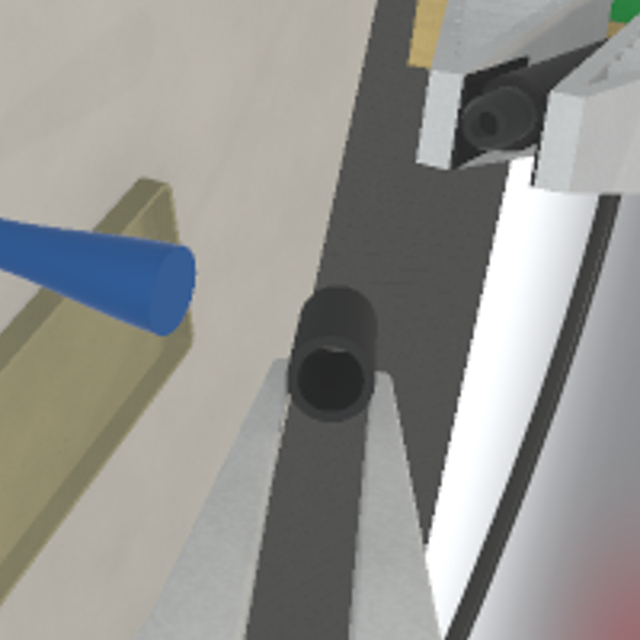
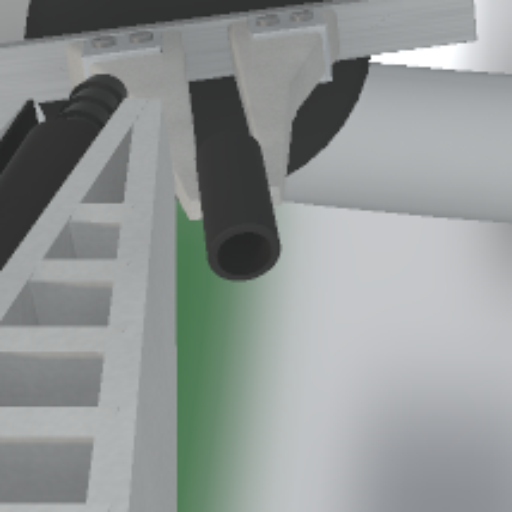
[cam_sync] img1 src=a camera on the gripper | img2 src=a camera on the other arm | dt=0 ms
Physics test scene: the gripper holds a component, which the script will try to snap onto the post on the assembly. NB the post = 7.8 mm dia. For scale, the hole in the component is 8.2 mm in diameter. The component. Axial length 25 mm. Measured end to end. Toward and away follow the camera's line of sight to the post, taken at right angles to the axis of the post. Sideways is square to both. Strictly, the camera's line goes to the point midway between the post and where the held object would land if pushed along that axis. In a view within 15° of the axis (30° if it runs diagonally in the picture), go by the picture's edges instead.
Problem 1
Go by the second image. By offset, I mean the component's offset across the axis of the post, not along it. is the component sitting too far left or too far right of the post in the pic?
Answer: too far right
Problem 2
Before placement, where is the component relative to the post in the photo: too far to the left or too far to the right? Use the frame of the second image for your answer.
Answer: It's too far to the right.
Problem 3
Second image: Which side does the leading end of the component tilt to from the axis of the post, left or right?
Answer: right
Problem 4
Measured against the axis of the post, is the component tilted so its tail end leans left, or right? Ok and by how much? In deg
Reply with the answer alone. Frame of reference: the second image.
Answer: left, 17°
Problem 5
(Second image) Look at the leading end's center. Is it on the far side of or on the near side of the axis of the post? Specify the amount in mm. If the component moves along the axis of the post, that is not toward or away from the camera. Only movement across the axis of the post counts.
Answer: far side, 20.7 mm
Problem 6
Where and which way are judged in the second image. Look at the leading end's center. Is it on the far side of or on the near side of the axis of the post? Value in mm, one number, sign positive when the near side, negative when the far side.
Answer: -20.7
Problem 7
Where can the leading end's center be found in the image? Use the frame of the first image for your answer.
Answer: (338,323)
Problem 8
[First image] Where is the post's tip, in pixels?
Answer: (483,125)
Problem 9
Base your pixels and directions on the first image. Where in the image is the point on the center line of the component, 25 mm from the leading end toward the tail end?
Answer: (330,379)
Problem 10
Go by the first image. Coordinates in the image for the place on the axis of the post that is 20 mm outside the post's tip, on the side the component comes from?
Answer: (442,144)
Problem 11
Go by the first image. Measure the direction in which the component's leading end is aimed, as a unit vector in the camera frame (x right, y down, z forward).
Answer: [0.09, -0.14, 0.99]
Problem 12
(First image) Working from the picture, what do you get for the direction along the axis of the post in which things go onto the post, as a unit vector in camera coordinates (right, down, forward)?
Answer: [0.39, -0.12, 0.91]
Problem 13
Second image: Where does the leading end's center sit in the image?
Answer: (244,254)
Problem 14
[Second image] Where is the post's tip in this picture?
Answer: (105,92)
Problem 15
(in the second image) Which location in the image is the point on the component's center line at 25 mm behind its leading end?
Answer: (229,157)
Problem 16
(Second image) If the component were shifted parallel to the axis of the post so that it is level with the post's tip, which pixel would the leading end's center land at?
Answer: (239,268)
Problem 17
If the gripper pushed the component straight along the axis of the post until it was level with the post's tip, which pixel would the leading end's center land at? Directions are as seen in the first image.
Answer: (346,317)
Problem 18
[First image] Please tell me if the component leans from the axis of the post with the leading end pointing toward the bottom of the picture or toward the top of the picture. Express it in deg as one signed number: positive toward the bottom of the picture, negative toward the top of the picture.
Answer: -11
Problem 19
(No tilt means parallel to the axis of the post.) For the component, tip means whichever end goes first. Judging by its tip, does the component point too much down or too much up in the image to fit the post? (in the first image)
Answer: up
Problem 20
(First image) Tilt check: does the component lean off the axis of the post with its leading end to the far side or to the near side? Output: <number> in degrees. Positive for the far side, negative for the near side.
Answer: +15
